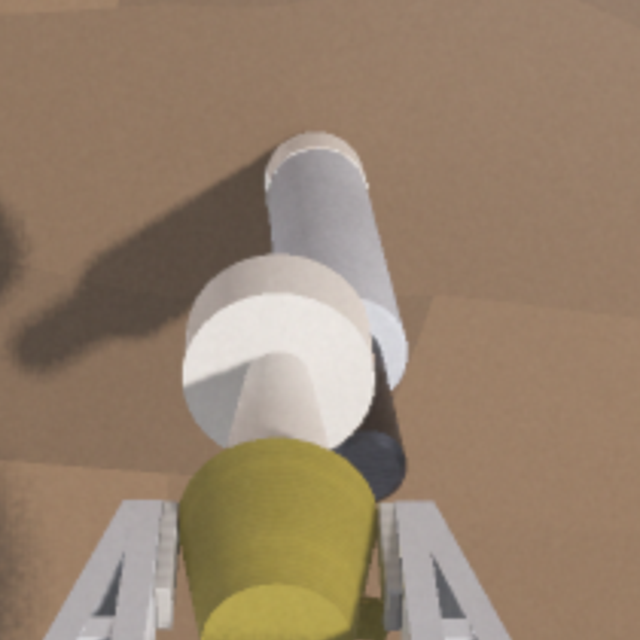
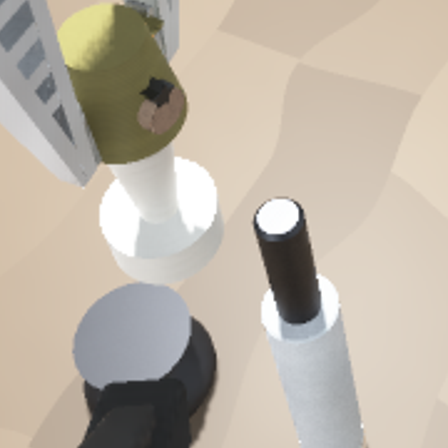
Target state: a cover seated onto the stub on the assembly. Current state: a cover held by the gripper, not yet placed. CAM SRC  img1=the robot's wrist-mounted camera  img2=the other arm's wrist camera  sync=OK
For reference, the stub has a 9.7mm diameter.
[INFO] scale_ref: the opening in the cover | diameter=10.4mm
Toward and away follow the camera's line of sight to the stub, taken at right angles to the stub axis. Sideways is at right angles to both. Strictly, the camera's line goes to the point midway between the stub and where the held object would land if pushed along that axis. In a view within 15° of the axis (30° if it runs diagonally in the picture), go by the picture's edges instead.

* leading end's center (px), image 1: (278, 337)
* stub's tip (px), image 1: (366, 471)
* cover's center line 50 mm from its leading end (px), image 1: (277, 608)
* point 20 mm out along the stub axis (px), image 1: (381, 559)
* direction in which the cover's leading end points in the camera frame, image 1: [0.00, -0.55, 0.84]
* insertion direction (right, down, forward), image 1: [-0.04, -0.49, 0.87]
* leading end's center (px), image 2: (168, 233)
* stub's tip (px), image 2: (278, 216)
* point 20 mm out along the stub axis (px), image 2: (261, 149)
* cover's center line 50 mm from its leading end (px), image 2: (108, 60)
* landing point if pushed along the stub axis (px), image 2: (169, 236)
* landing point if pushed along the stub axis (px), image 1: (278, 334)

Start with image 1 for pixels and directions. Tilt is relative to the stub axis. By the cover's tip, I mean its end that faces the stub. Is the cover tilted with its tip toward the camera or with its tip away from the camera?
It's tilted 3.9° with its tip toward the camera.

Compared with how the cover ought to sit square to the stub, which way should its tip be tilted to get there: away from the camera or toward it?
Away from the camera

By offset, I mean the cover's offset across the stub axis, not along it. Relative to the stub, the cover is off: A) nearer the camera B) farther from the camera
A

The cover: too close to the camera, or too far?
Too close

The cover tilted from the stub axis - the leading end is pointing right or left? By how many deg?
right, 2.9°

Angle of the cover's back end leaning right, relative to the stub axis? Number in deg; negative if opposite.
-2.9

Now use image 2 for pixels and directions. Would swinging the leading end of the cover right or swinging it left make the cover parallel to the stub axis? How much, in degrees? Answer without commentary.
right, 1.6°

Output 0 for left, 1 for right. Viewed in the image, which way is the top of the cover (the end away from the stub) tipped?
1
